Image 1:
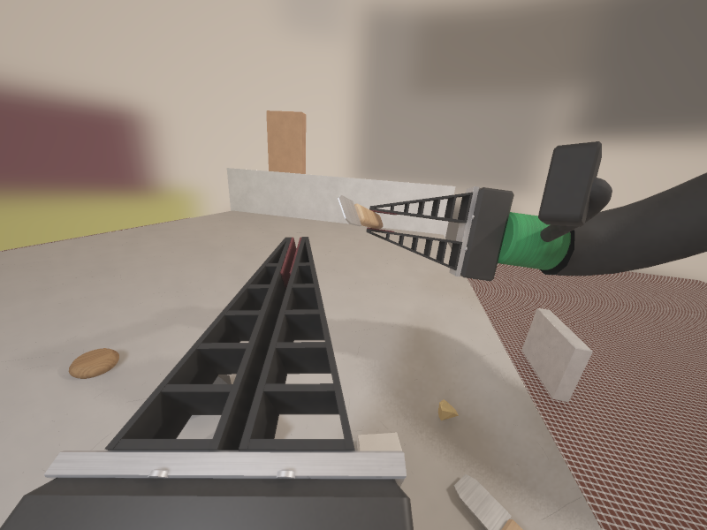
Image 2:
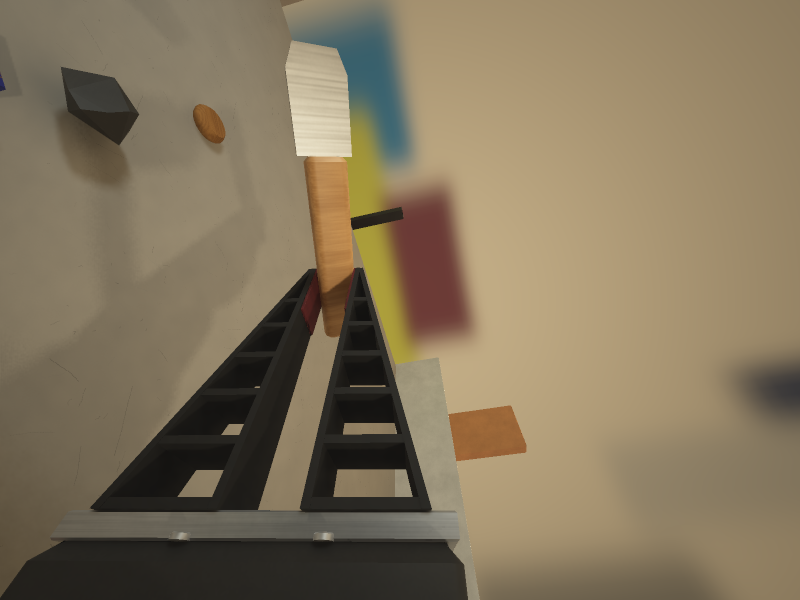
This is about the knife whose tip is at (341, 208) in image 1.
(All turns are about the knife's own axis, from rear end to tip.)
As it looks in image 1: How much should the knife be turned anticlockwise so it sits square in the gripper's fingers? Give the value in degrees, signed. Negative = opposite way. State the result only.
-29
